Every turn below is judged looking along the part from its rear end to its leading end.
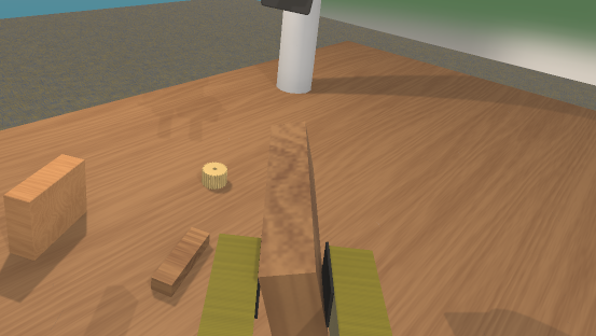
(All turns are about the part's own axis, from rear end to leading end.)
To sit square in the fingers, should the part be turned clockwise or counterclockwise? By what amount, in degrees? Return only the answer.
clockwise, 14.5°
